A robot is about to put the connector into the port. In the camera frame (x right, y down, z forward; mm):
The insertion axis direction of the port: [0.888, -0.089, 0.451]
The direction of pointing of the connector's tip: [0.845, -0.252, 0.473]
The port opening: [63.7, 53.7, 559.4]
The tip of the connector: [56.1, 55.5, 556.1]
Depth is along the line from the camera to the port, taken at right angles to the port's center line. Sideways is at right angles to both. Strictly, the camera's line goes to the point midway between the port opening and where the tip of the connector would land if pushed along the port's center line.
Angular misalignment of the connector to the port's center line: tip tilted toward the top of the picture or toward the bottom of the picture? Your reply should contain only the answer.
up
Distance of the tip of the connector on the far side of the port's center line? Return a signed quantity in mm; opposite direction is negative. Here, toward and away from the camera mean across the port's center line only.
+0.6
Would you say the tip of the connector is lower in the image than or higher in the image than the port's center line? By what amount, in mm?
0.9 mm lower
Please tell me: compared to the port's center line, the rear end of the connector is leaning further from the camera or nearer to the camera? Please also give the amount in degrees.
1° nearer
